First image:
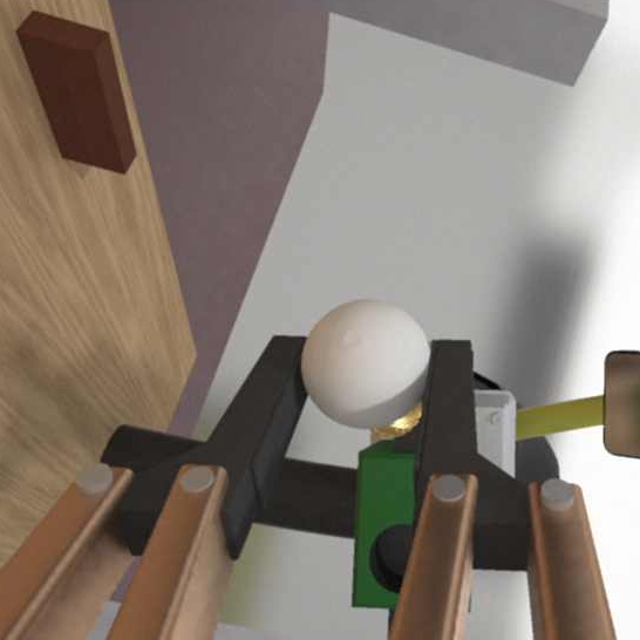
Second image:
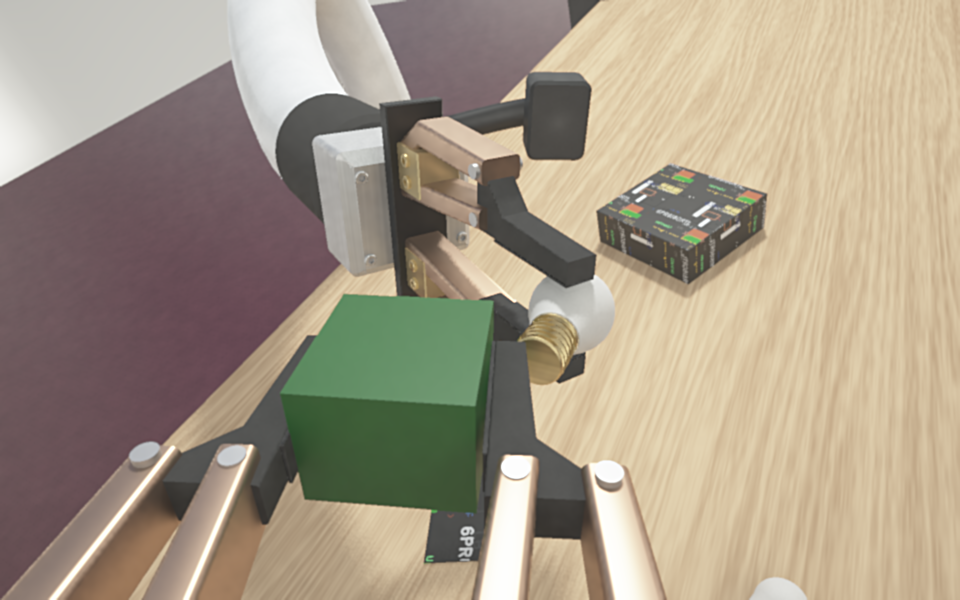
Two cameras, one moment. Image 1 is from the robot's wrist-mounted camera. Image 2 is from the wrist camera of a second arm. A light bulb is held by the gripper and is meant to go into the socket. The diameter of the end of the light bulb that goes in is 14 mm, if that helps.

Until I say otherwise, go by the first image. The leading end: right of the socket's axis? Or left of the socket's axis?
Left

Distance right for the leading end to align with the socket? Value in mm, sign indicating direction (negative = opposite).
2.3

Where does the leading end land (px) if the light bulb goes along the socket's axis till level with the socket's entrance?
x=394, y=408

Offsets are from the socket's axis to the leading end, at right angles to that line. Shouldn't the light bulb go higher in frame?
No

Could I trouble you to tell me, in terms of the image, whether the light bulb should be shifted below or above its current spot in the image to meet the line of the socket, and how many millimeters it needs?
Below, 33.3 mm

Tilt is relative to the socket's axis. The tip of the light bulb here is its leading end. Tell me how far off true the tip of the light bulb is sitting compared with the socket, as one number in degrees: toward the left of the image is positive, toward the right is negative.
-2°

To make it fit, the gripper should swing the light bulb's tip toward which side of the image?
Left

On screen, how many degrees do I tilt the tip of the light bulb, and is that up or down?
19°, up

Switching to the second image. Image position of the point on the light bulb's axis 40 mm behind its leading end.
x=581, y=296

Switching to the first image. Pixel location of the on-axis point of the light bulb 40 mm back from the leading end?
x=355, y=342

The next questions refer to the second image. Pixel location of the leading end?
x=535, y=362

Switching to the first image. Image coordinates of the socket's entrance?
x=402, y=558

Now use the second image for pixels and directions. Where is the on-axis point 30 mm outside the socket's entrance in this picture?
x=422, y=289

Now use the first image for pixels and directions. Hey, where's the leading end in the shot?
x=392, y=409

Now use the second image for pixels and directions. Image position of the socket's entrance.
x=398, y=349

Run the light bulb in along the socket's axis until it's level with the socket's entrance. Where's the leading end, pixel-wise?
x=535, y=367

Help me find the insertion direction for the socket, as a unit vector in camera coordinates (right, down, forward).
[-0.10, 0.50, -0.86]

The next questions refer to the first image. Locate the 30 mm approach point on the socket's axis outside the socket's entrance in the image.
x=382, y=601

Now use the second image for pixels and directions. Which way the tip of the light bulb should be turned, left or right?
It should be turned to the right.
